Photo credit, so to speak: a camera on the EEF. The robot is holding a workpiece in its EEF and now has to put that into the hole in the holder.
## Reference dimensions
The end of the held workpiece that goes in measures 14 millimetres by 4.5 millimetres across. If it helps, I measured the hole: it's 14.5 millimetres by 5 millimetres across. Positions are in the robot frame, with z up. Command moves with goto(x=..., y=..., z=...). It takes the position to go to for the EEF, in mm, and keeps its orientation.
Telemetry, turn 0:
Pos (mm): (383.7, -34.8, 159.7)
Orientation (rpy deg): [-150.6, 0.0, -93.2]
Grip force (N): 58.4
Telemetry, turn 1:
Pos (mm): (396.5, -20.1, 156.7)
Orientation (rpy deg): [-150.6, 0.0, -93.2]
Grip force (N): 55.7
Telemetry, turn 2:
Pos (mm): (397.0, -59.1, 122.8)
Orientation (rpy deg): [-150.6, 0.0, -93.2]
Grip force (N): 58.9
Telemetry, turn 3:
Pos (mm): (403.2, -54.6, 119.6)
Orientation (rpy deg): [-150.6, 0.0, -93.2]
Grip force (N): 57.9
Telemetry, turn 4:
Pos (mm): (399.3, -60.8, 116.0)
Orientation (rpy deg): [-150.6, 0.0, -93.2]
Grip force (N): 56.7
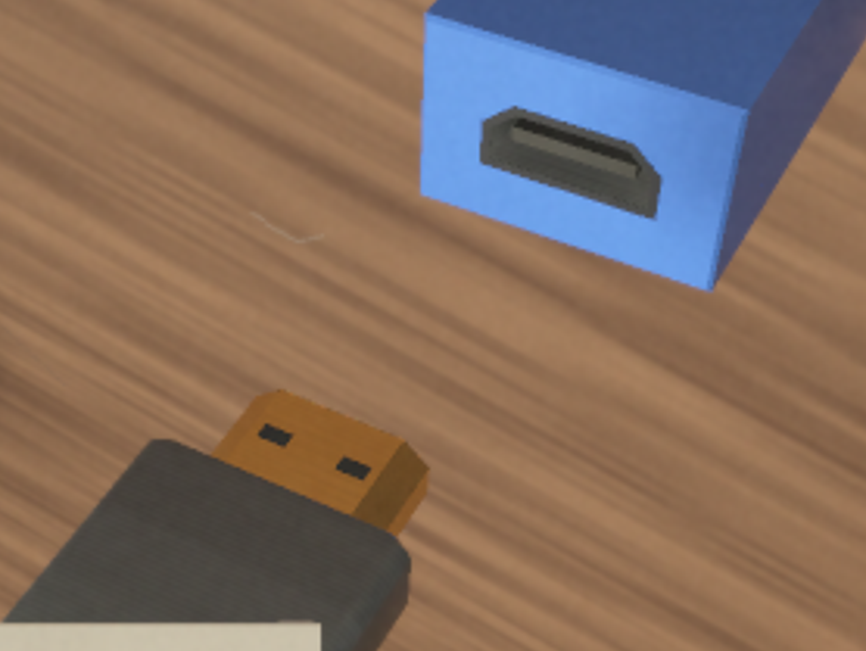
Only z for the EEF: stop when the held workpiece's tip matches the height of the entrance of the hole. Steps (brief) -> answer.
Now at (399.3, -60.8, 116.0)
Move by (0.0, 0.0, -38.3)
x: 399.3 + 0.0 = 399.3
y: -60.8 + 0.0 = -60.8
z: 116.0 - 38.3 = 77.7
Final answer: goto(x=399.3, y=-60.8, z=77.7)
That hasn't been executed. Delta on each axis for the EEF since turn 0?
(15.6, -26.0, -43.7)
